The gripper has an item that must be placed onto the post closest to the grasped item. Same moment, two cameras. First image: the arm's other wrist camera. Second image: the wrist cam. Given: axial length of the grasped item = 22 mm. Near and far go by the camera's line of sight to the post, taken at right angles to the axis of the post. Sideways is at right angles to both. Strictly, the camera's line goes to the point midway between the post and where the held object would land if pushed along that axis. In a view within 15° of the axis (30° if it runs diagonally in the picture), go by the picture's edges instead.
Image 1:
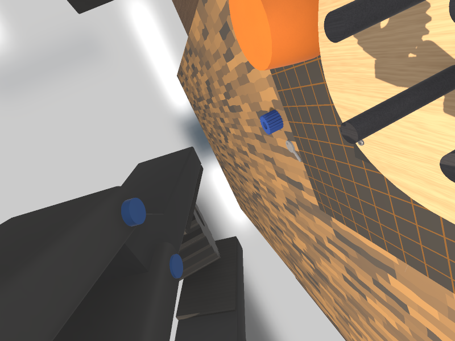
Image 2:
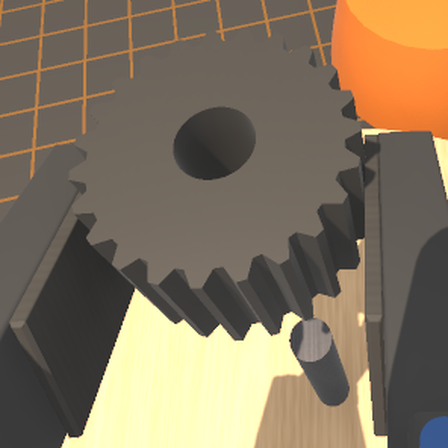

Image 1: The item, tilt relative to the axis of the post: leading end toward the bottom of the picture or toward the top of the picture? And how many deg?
0°
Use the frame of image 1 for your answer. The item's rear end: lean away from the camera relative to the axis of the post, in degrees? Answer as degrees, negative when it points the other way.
1
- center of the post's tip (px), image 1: (348, 133)
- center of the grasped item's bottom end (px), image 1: (198, 214)
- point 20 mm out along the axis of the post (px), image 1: (310, 153)
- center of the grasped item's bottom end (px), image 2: (249, 214)
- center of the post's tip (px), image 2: (310, 339)
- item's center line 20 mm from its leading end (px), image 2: (218, 150)
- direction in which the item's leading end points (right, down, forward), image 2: [0.10, 0.58, 0.81]
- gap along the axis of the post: 75 mm
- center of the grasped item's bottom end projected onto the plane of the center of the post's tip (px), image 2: (307, 338)
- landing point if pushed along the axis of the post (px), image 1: (348, 134)
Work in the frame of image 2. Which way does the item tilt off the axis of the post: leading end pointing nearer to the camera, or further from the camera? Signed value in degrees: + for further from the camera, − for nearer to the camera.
-1
